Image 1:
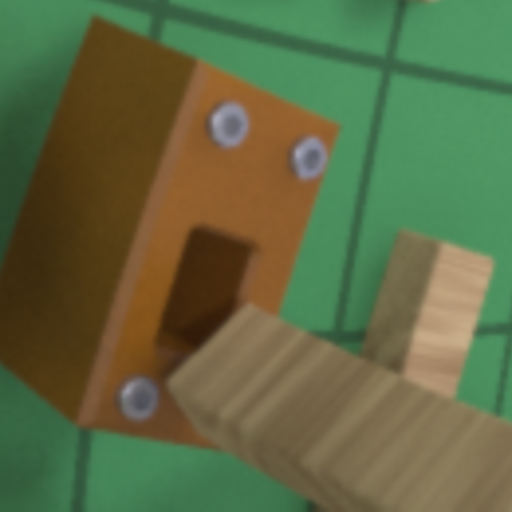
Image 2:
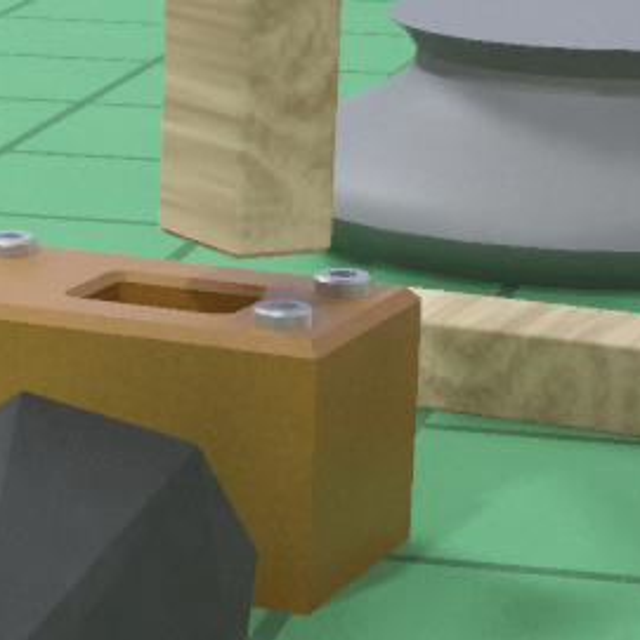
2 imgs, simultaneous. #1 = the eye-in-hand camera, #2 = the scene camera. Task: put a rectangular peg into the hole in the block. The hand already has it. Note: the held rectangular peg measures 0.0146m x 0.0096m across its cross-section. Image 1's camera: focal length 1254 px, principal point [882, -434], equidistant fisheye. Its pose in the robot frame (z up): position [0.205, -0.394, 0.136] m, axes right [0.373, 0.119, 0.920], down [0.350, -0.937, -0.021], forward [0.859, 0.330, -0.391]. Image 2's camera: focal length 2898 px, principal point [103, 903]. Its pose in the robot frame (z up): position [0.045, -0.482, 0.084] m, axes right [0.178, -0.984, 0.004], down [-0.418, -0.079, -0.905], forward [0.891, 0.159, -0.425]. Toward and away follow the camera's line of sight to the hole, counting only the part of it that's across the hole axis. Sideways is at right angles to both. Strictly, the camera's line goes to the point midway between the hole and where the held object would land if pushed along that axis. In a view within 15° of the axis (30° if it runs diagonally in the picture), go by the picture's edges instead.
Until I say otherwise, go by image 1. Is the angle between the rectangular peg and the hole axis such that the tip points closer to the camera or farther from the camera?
closer
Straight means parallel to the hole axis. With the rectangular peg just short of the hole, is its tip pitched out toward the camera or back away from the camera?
Out toward the camera
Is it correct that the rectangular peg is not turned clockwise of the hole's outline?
No
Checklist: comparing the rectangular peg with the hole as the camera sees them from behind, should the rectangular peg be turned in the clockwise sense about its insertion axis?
No
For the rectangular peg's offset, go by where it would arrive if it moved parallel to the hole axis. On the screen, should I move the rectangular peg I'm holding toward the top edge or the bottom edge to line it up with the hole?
top
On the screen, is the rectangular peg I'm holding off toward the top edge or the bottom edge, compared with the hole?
bottom
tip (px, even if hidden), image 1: [222, 368]
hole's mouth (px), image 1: [208, 298]
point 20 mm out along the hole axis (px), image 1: [328, 362]
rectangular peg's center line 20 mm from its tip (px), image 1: [352, 438]
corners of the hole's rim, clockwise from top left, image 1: [195, 228], [258, 248], [221, 363], [156, 348]
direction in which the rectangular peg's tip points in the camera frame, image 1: [-0.93, 0.00, 0.36]
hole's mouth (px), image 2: [170, 291]
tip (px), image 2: [243, 243]
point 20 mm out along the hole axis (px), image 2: [173, 60]
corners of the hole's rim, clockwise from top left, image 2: [69, 294], [119, 271], [270, 289], [223, 313]
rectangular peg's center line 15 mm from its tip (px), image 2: [249, 66]
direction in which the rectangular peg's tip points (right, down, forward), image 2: [-0.02, 0.92, 0.39]
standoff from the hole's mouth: 4.9 mm
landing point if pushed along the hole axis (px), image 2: [242, 298]
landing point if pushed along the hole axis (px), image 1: [195, 351]
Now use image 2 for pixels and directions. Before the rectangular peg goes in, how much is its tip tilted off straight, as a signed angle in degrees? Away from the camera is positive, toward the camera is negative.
-2°
